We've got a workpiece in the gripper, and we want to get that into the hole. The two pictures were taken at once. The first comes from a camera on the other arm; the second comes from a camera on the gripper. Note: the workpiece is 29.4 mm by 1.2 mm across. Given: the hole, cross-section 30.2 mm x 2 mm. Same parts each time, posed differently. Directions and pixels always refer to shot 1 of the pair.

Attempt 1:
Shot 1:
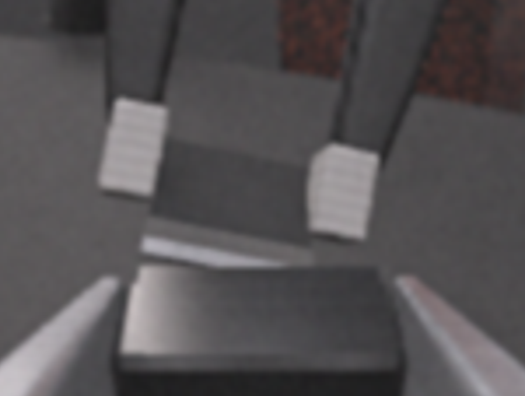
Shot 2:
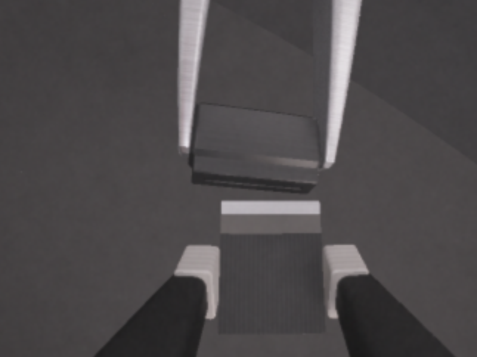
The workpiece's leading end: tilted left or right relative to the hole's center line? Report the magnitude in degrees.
0 degrees
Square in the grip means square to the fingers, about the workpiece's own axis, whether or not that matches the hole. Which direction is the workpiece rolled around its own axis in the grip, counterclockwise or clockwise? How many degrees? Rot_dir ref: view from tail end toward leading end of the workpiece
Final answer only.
0 degrees
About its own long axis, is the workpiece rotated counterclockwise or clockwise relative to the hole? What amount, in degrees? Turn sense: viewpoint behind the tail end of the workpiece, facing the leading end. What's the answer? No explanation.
14 degrees counterclockwise
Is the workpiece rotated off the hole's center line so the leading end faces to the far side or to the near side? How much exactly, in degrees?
1 degree to the far side

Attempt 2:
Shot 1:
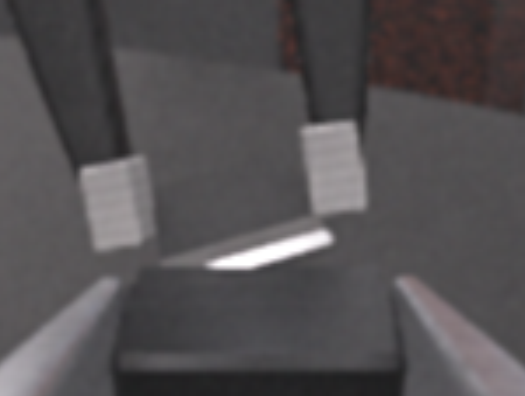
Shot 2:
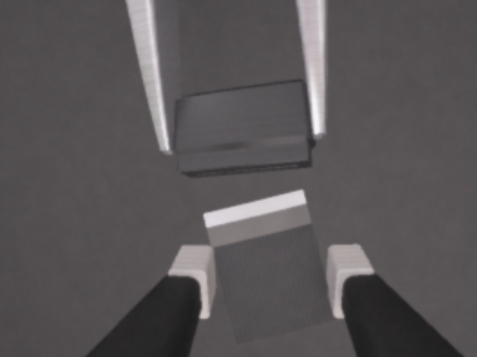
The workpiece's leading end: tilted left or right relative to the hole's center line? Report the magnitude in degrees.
11 degrees right
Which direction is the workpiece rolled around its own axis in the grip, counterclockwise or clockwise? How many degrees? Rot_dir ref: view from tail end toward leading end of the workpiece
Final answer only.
0 degrees
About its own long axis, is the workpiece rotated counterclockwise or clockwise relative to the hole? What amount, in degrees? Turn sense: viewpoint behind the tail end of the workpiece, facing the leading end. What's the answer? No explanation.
12 degrees clockwise
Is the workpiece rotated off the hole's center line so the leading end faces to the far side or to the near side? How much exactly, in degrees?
4 degrees to the near side

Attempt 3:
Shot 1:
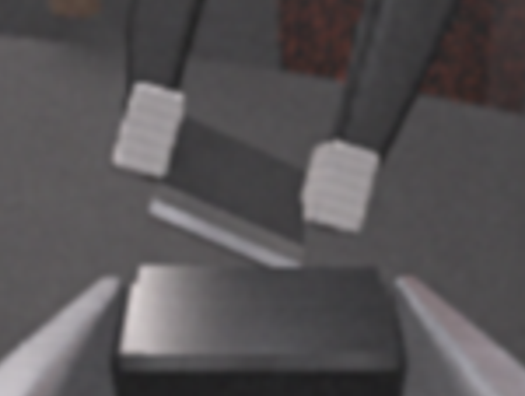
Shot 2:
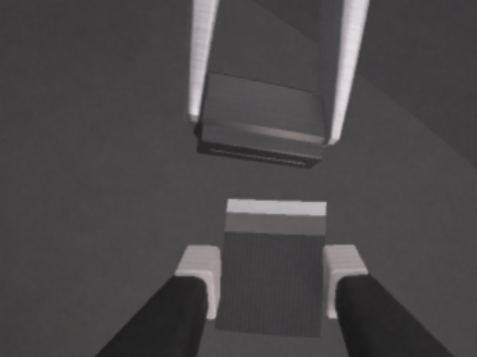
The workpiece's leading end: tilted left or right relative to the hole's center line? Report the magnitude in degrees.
4 degrees left
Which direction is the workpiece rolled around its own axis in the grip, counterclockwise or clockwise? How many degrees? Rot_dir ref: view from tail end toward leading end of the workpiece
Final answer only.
7 degrees counterclockwise
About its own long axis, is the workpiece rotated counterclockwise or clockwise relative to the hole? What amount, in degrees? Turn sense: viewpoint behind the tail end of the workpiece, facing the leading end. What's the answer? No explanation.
26 degrees counterclockwise
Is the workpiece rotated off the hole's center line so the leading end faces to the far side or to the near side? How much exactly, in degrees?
0 degrees

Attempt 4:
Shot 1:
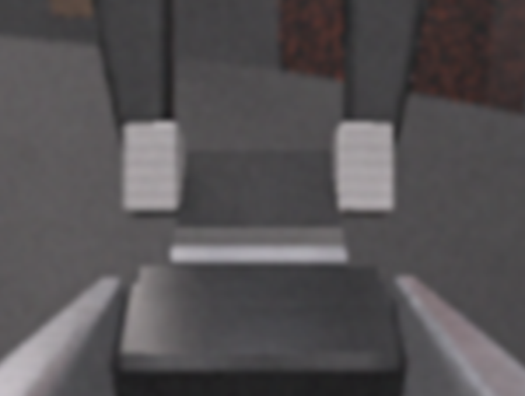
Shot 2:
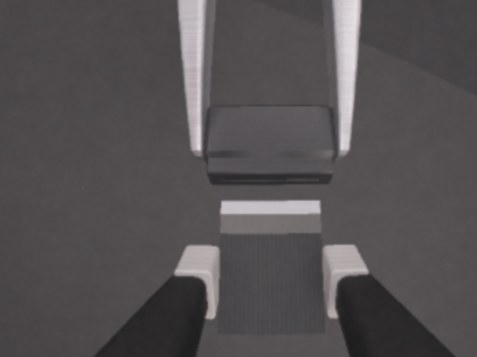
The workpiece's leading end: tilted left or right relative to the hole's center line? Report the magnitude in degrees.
0 degrees
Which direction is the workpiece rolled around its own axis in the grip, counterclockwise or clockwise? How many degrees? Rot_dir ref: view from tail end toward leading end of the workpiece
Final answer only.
0 degrees
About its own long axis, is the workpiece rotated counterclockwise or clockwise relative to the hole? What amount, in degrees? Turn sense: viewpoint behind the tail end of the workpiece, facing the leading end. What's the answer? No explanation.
0 degrees
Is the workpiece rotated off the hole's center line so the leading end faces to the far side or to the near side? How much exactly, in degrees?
0 degrees

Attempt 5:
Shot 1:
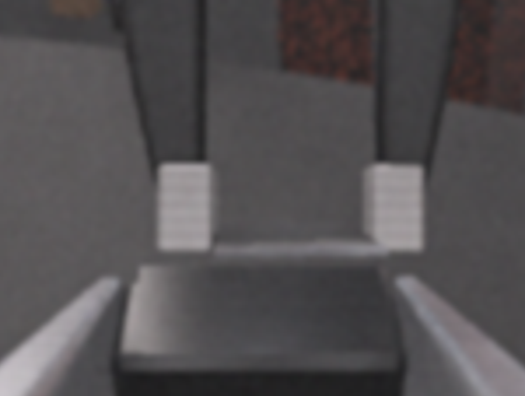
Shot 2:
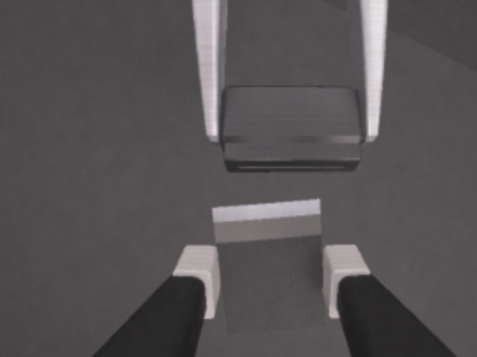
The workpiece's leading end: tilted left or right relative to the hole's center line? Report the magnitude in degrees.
6 degrees right
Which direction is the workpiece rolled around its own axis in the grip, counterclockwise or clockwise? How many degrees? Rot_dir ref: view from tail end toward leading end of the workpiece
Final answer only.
1 degree clockwise
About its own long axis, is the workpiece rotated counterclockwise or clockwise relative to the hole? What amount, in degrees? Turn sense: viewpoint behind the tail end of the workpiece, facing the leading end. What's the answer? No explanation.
0 degrees
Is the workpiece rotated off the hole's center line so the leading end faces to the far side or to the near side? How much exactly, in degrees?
26 degrees to the near side
